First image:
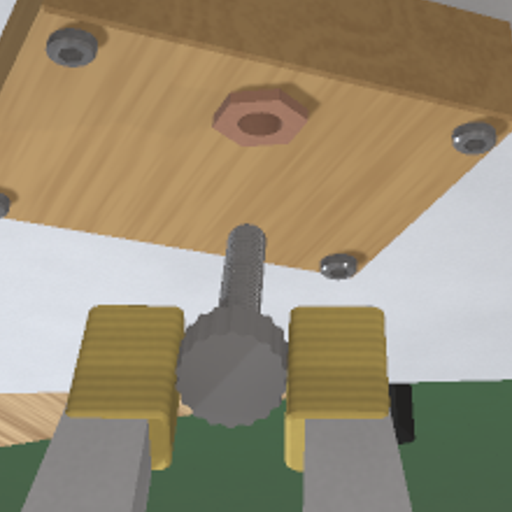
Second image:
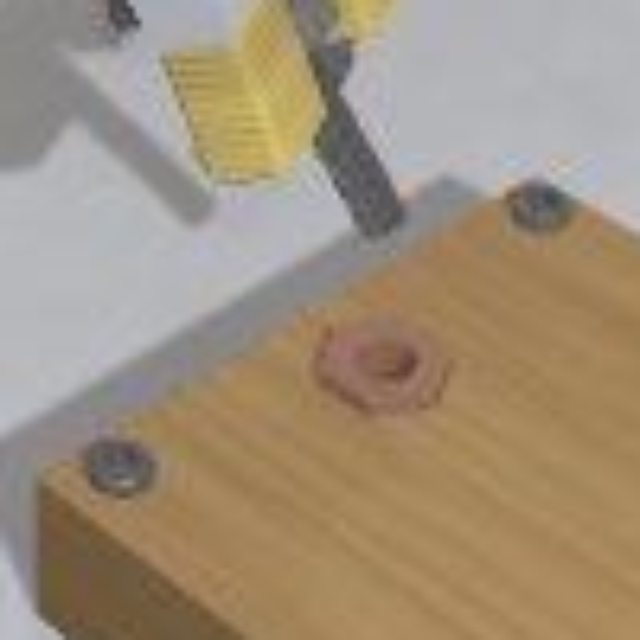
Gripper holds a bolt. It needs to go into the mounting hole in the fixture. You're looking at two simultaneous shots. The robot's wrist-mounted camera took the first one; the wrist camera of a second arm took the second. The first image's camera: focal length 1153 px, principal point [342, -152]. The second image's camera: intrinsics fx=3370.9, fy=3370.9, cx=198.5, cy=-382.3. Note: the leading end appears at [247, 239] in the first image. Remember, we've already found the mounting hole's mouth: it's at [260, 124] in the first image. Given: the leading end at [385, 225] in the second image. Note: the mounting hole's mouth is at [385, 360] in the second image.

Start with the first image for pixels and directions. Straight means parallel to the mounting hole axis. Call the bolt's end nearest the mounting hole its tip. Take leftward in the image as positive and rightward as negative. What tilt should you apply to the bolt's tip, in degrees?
2.7°
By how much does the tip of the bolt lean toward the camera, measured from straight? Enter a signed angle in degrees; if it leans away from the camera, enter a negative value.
-30.9°
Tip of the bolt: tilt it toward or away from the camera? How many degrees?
Toward, 30.9°
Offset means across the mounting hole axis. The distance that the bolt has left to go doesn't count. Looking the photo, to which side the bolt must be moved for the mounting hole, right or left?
Right
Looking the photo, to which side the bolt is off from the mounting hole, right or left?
Left
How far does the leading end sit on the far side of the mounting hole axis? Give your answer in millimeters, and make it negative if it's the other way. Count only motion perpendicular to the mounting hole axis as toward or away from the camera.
-0.3
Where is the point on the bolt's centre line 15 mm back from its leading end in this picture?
[238, 316]
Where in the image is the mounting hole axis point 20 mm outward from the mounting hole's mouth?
[257, 265]
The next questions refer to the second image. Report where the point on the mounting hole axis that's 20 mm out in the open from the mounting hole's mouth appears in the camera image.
[396, 190]
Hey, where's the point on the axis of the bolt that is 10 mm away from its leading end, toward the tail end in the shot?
[336, 138]
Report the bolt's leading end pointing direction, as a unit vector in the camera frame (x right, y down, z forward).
[0.47, 0.85, 0.24]
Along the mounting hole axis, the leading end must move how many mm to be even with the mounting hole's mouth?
16.8 mm
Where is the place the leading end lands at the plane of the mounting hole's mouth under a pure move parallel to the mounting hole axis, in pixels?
[377, 367]
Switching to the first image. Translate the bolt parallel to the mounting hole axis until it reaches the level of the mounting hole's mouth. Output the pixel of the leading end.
[250, 122]
